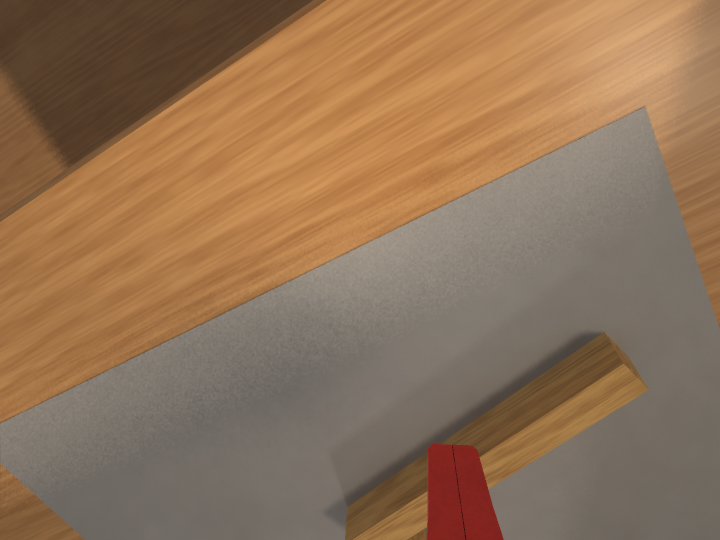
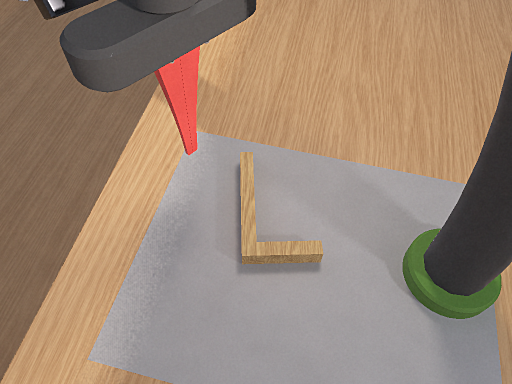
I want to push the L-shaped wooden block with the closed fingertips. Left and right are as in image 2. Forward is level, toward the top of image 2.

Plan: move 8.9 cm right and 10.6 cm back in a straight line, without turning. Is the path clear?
Yes
